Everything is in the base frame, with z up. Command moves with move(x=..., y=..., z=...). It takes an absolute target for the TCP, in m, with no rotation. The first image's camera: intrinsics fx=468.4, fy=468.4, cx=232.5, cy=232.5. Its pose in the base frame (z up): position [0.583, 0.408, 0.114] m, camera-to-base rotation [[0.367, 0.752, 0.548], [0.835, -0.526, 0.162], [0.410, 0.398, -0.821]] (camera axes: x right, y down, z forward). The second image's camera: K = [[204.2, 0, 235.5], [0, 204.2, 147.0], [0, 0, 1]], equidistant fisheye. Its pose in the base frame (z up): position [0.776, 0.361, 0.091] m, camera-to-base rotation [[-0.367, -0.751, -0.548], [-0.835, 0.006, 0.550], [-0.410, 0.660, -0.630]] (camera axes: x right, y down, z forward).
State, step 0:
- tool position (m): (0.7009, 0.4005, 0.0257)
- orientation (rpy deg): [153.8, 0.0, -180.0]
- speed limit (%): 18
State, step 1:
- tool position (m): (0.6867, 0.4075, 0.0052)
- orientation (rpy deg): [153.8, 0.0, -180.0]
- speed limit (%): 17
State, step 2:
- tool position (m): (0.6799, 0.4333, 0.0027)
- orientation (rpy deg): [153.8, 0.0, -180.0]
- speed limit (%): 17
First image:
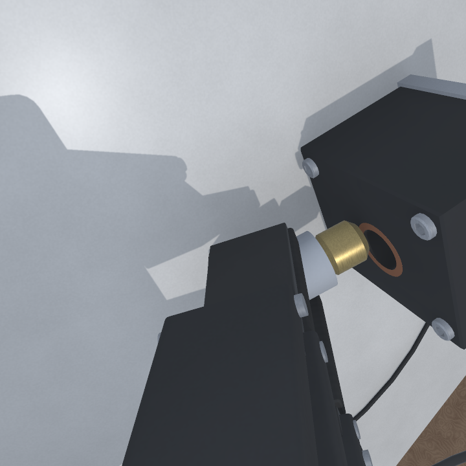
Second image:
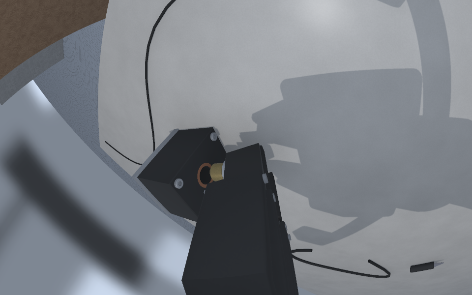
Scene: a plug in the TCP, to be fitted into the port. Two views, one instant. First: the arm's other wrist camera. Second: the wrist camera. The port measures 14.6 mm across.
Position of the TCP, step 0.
(0.7009, 0.4005, 0.0257)
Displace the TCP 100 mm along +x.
move(x=0.7799, y=0.4333, z=0.0027)
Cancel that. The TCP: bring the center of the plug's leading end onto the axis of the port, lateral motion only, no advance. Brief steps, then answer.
Now at (0.6799, 0.4333, 0.0027)
Move by (0.0031, 0.0000, 0.0061)
x: 0.6799 + 0.0031 = 0.6830
y: 0.4333 + 0.0000 = 0.4333
z: 0.0027 + 0.0061 = 0.0088
Answer: move(x=0.6830, y=0.4333, z=0.0088)
